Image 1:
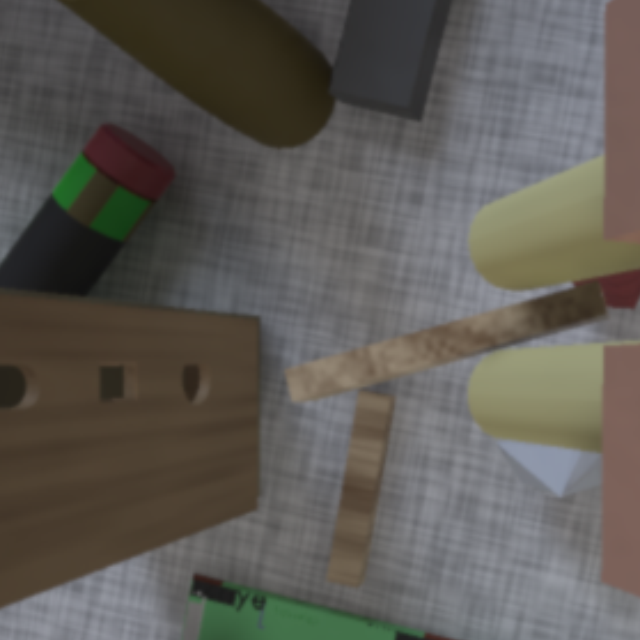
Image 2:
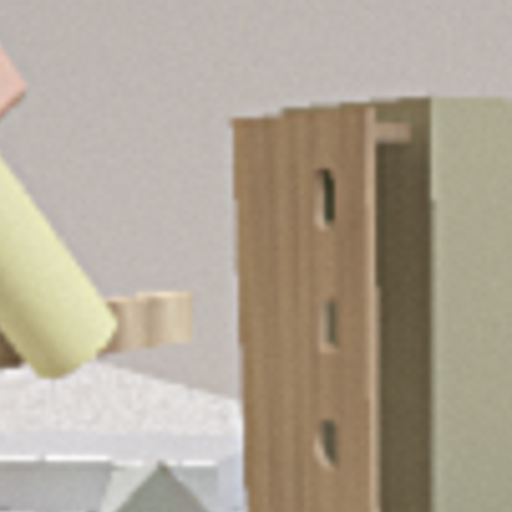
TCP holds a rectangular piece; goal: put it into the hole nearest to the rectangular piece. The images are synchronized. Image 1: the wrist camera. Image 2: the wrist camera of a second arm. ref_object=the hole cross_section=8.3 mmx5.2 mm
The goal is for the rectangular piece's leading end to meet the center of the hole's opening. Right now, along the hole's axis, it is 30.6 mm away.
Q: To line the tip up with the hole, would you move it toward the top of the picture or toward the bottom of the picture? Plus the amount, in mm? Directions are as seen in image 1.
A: 0 mm
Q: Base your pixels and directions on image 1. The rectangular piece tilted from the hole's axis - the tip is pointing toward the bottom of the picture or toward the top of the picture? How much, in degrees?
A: Down, 16 degrees
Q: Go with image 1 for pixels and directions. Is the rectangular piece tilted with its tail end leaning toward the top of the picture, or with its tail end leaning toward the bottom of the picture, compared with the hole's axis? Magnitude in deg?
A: Up, 16 degrees
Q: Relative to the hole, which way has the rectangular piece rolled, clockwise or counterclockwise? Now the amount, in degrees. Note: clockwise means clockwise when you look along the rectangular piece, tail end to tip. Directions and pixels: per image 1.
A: Clockwise, 2 degrees
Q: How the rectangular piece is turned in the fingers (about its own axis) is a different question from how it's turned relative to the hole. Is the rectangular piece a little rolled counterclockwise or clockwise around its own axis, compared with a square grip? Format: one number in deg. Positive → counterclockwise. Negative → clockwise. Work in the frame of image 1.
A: 0
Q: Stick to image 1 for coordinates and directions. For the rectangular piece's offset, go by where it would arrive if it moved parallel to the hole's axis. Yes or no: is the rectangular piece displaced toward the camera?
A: Yes
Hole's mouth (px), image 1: (119, 382)
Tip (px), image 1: (299, 385)
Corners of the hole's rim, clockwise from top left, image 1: (100, 365), (135, 365), (136, 398), (101, 400)
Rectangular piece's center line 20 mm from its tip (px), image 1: (430, 348)
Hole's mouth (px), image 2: (326, 324)
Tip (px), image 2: (182, 316)
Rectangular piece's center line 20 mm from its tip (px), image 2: (96, 327)
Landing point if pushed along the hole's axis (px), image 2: (325, 306)
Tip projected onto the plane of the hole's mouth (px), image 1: (105, 383)
